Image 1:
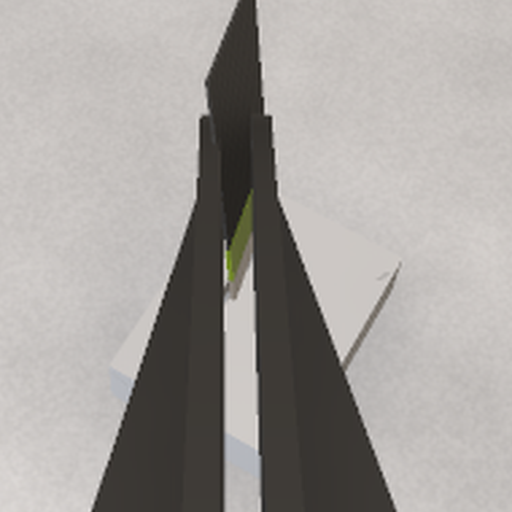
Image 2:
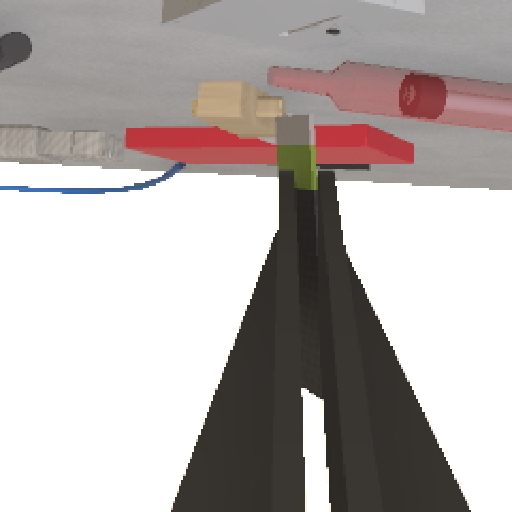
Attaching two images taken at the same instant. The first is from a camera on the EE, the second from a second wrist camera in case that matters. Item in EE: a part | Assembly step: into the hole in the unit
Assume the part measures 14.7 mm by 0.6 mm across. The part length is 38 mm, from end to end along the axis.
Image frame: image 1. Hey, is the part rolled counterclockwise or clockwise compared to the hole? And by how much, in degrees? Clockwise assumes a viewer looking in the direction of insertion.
Counterclockwise, 13 degrees

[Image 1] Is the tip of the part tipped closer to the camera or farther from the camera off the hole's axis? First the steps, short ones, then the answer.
If it were straight, the part would be seen about 26° from end-on
It's seen about 34° from end-on
Its tail end leans 34 - 26 = 8° farther from the camera, so its tip points closer to the camera
Final answer: Closer

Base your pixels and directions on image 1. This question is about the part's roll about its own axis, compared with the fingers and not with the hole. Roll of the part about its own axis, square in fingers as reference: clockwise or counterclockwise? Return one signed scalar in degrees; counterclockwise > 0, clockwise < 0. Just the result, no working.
-18
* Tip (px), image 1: (251, 247)
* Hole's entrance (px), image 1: (229, 285)
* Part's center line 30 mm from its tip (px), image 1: (235, 78)
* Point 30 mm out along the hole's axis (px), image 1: (241, 169)
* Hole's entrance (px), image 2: (312, 26)
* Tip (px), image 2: (293, 115)
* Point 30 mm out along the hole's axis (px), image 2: (301, 239)
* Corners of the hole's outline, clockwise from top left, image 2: (281, 34), (338, 16), (345, 17), (287, 35)
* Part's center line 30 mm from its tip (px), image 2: (304, 333)
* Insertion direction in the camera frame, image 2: [0.05, -0.98, 0.18]
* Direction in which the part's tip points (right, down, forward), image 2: [-0.05, -1.00, 0.03]
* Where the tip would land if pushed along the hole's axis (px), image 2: (298, 23)
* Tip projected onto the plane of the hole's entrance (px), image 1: (246, 293)
